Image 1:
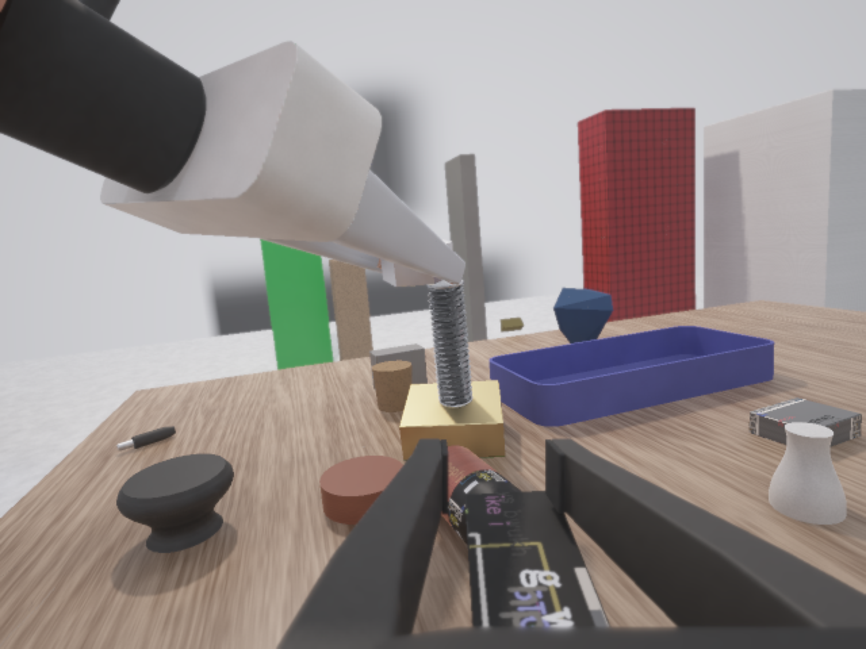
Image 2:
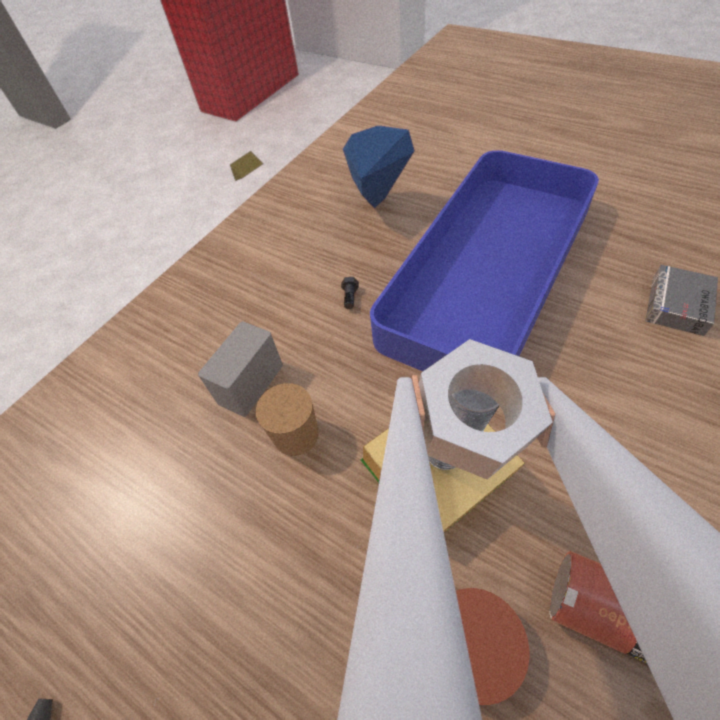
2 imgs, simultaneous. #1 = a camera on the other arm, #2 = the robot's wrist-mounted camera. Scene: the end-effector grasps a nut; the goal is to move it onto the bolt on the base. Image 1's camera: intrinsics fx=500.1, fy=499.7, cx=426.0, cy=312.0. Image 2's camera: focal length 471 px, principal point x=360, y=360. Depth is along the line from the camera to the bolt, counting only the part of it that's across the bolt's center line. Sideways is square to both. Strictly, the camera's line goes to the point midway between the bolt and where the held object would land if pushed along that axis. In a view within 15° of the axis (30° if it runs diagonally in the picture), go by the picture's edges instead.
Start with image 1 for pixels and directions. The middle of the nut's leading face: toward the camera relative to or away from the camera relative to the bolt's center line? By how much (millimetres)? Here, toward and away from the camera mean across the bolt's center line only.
9.3 mm toward
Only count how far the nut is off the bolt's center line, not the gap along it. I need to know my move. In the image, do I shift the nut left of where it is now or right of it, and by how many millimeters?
Right of it, 16.0 mm
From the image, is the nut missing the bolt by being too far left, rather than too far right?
Yes
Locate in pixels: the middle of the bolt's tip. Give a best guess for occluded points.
x=445, y=281
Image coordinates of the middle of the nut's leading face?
x=418, y=277
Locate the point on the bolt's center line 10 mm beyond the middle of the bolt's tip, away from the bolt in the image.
x=443, y=266
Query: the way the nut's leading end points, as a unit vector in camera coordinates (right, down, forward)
[0.10, 0.95, 0.30]
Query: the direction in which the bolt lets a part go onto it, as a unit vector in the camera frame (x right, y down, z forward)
[0.10, 0.95, 0.30]
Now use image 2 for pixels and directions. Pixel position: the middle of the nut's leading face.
x=472, y=419
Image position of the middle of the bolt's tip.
x=477, y=383
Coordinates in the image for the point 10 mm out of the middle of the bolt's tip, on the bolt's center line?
x=483, y=372
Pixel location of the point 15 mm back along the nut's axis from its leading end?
x=481, y=403
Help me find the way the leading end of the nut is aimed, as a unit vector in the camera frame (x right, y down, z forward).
[0.00, 0.48, 0.88]
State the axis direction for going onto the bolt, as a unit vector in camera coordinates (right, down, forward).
[0.00, 0.48, 0.88]
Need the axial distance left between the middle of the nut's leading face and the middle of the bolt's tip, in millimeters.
6.4
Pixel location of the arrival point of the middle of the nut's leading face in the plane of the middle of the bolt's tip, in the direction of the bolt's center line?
x=468, y=426
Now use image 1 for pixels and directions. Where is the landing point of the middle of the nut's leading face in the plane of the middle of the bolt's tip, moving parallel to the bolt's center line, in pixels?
x=419, y=287
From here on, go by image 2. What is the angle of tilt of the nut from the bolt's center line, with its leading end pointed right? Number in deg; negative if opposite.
0
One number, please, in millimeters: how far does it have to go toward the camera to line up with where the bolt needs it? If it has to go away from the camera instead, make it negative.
-18.0 mm
